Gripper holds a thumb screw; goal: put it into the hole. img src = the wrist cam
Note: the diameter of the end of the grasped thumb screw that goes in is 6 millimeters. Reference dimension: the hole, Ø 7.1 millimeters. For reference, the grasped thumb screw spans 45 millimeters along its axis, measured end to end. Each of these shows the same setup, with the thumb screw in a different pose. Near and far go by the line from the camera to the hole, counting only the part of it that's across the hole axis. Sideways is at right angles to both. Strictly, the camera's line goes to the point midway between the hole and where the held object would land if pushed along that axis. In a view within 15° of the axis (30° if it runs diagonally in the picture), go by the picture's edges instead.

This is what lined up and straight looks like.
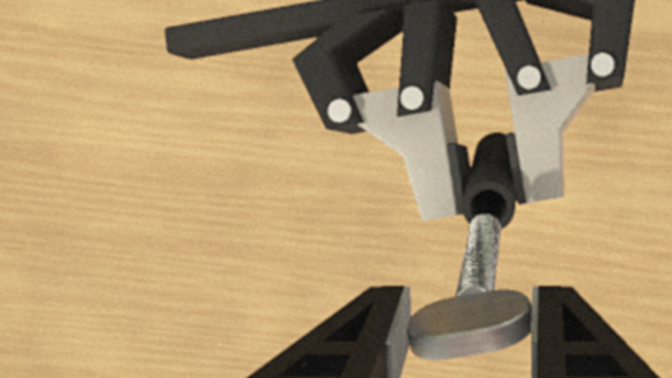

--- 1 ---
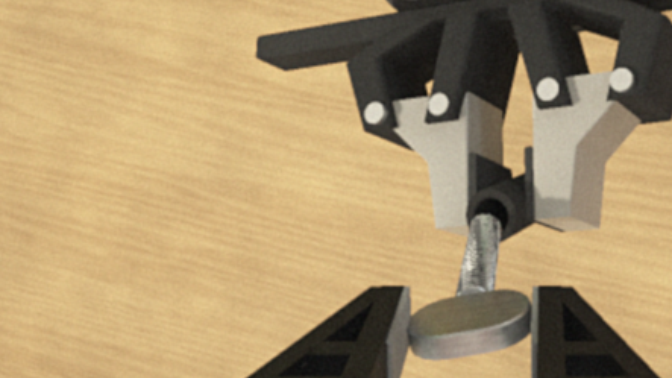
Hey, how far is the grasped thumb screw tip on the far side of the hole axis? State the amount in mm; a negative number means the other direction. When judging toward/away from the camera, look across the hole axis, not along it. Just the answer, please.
-1
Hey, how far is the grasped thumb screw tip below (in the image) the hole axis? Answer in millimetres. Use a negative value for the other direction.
2
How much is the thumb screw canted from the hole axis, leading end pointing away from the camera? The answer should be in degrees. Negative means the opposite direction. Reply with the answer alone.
13.2
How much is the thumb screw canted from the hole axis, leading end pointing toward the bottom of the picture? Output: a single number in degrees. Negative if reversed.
-17.0
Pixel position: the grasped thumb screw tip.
[485, 228]
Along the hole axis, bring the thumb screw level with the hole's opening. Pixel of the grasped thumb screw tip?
[498, 222]

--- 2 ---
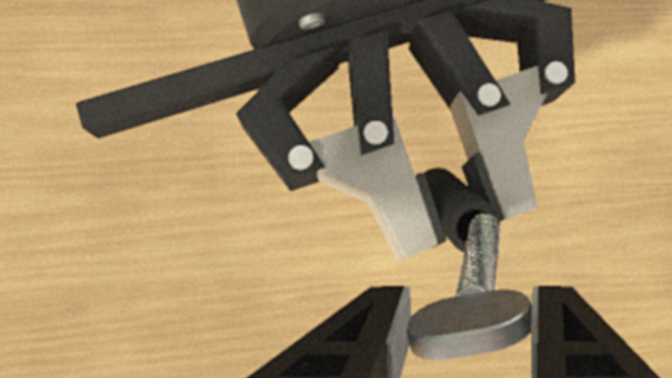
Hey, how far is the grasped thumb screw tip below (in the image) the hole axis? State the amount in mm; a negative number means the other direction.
-2
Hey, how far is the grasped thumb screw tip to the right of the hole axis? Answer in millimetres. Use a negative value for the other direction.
0
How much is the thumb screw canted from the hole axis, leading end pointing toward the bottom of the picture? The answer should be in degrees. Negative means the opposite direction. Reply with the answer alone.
-6.6
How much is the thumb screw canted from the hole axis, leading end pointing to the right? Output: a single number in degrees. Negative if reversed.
17.7
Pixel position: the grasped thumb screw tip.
[485, 228]
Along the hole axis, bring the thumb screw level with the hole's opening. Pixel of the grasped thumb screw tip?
[472, 216]

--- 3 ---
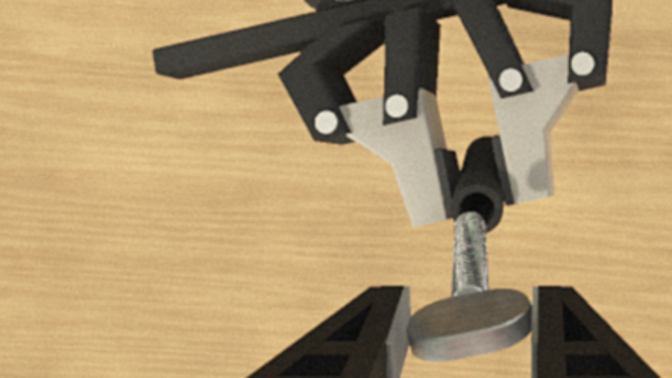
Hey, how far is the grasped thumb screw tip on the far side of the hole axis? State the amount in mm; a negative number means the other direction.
-2
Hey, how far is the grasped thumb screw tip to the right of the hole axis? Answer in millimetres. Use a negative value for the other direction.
-1
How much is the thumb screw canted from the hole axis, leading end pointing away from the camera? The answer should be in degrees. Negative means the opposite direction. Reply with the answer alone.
0.0
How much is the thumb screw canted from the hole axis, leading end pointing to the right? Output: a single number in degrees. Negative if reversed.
-4.3
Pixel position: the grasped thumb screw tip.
[470, 226]
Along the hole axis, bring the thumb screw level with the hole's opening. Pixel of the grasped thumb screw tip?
[475, 201]

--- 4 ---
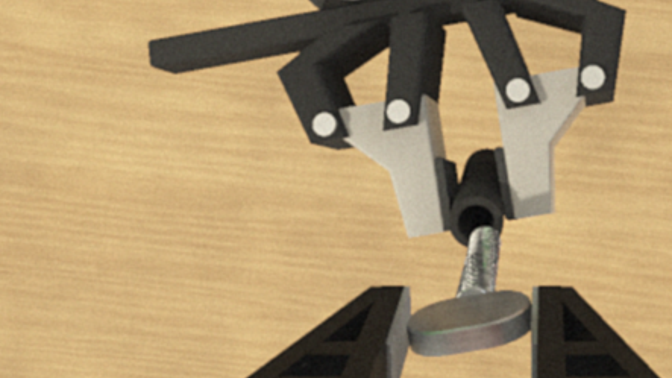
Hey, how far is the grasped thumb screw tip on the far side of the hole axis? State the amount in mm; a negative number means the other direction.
1
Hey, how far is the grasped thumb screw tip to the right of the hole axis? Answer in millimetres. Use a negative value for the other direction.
2
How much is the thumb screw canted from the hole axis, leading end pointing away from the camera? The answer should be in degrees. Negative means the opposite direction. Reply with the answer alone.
2.2
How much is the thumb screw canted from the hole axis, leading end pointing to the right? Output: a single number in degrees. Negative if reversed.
0.5
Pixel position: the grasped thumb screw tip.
[485, 241]
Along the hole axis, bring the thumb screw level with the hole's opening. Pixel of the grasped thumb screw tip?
[487, 229]

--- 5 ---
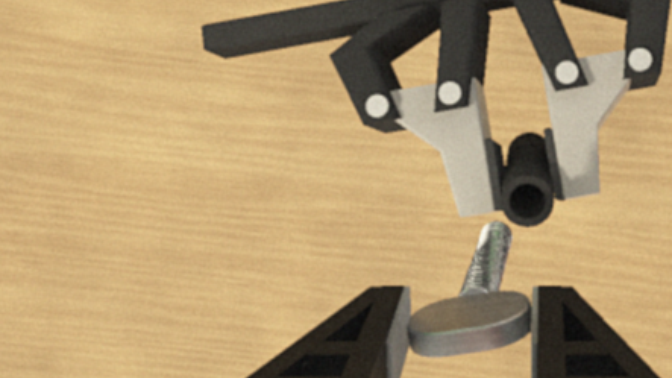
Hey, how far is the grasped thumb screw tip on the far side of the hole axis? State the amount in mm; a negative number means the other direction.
3
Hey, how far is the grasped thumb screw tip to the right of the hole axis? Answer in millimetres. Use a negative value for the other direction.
-5
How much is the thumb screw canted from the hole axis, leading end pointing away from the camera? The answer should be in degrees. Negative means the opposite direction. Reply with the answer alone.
0.0
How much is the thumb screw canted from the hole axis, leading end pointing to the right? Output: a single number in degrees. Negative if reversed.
3.3
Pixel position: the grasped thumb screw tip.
[497, 235]
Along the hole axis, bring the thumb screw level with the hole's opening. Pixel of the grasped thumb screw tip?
[499, 215]

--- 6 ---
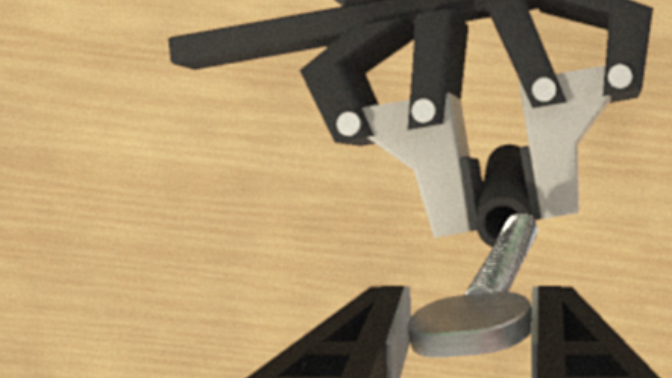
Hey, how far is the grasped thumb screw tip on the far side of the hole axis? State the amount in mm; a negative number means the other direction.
-2
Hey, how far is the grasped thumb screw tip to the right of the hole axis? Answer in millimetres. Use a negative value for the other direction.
4
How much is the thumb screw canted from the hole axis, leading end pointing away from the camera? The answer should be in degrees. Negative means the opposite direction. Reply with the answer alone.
-1.4
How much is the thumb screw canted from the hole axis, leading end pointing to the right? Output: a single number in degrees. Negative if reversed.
10.4
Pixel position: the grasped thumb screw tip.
[522, 227]
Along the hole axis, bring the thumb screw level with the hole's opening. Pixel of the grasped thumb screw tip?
[523, 216]

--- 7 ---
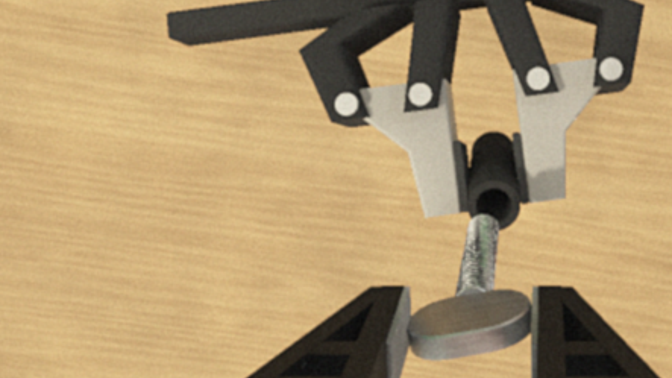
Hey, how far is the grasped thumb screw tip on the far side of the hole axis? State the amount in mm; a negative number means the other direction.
0
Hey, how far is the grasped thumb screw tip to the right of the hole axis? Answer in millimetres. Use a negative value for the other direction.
-2
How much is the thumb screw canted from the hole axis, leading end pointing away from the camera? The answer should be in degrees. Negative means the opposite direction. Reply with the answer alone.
0.2
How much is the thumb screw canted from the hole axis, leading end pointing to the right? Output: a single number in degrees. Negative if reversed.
2.5
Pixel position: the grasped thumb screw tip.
[483, 228]
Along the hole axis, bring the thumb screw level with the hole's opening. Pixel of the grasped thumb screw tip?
[484, 205]
